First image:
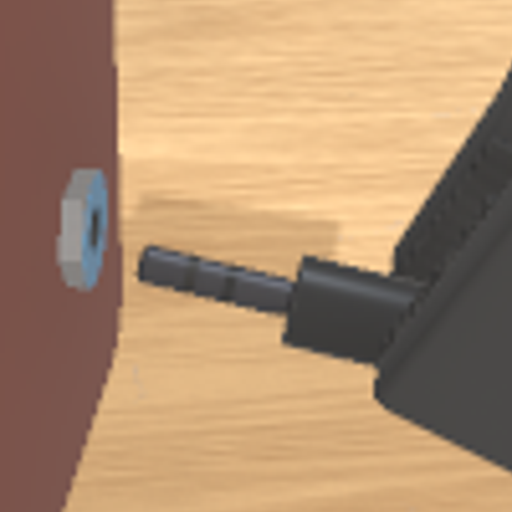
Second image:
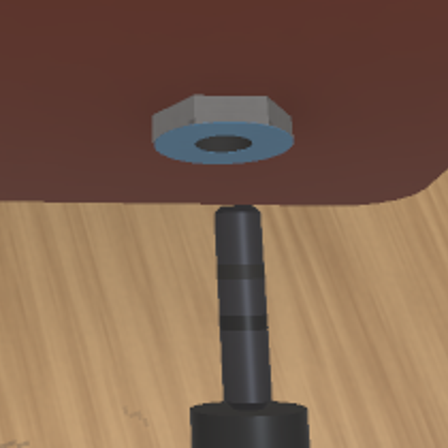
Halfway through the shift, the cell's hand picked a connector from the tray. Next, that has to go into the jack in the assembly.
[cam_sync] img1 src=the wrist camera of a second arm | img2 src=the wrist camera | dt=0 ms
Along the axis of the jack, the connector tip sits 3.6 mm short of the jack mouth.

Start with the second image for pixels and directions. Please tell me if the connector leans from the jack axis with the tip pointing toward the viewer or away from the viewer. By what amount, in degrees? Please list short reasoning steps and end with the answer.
If it were straight, the connector would be seen about 76° from end-on
It's seen about 88° from end-on
Its tail end leans 88 - 76 = 12° away from the viewer, so its tip points toward the viewer
Answer: 12° toward

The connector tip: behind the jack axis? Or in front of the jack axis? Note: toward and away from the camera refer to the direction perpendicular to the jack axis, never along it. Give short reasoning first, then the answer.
The second image: tip at (236, 205), jack at (223, 143)
The first image: tip at (139, 262), jack at (94, 229)
Let g be the gap along the axis, d the offset away from the second image's camera, and s the offset to the right in the second image
s ≈ 0.7 mm
In the second image it looks 4.6 mm out along the axis: 0.96 g + 0.3 d = 4.6
In the first image it looks 2.5 mm across the axis (down is positive): 0.75 d - 0.66 s = 2.5
Solving: g = 3.6 mm, d = 3.9 mm
Answer: Behind
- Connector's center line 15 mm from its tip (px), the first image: (303, 302)
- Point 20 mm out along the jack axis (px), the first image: (324, 250)
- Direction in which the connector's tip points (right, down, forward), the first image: [-0.97, -0.24, -0.05]
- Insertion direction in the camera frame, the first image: [-0.99, -0.09, 0.10]
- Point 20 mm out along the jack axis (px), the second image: (238, 444)
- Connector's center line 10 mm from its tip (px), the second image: (244, 348)
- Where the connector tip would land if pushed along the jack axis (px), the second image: (234, 159)
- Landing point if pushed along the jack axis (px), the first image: (99, 258)

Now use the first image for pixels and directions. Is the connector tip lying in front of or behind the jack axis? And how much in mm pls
3.2 mm behind

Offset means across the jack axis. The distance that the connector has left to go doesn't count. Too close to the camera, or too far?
Too far.
